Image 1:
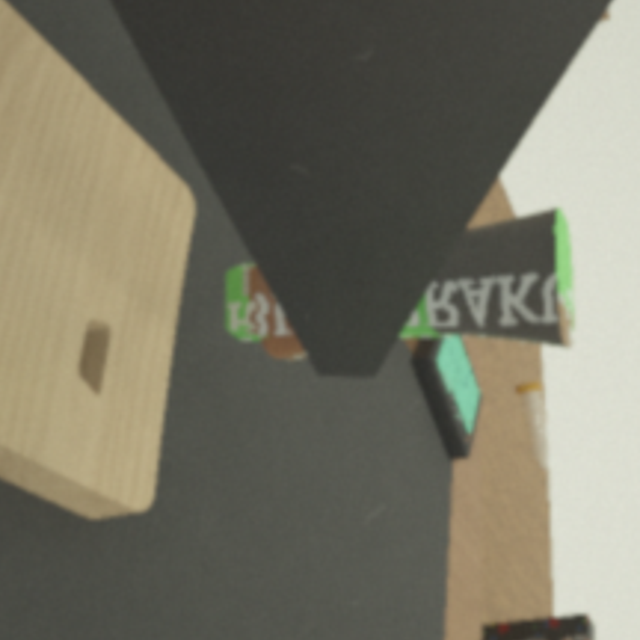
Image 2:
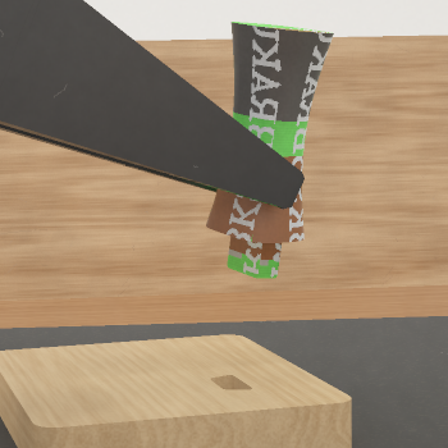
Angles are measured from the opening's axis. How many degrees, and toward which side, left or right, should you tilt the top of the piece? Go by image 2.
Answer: 8 degrees, left

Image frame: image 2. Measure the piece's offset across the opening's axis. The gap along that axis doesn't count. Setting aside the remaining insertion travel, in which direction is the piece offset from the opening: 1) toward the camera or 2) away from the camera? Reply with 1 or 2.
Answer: 2

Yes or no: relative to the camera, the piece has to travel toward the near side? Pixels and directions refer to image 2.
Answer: Yes

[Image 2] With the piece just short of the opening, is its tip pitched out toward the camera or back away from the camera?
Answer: Back away from the camera

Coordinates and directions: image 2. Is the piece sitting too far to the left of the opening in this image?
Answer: No

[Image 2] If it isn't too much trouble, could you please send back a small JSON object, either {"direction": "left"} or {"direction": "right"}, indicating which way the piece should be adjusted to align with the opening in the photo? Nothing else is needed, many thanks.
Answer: {"direction": "left"}

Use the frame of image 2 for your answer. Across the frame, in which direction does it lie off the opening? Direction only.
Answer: right
